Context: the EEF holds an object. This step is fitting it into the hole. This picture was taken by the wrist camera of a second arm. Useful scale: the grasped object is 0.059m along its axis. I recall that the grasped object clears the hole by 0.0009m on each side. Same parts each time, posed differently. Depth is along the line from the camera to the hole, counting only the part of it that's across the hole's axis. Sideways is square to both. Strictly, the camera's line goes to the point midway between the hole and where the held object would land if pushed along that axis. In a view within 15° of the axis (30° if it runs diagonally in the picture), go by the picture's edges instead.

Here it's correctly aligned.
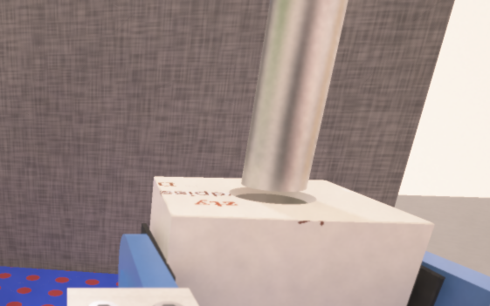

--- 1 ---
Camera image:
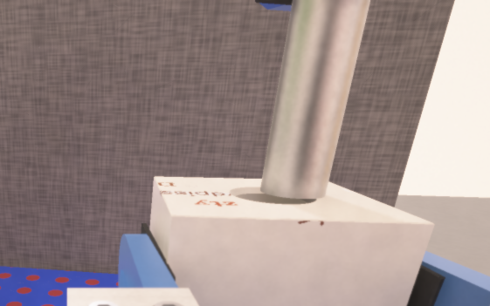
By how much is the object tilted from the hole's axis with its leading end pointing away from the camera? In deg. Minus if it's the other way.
0
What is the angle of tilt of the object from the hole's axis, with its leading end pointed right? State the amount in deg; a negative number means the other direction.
0
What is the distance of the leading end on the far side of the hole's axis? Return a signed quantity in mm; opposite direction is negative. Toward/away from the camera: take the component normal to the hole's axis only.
4
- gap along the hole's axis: 0 mm

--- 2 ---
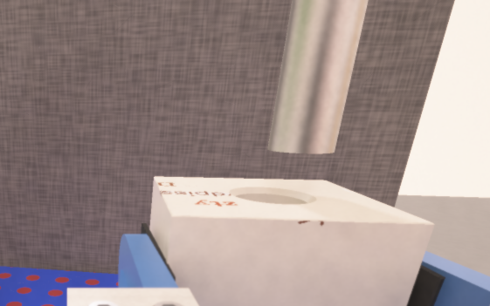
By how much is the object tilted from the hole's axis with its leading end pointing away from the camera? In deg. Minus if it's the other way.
-1
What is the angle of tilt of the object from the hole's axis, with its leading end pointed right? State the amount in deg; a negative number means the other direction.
1
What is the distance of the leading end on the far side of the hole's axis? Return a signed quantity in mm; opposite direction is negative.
6
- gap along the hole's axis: 8 mm
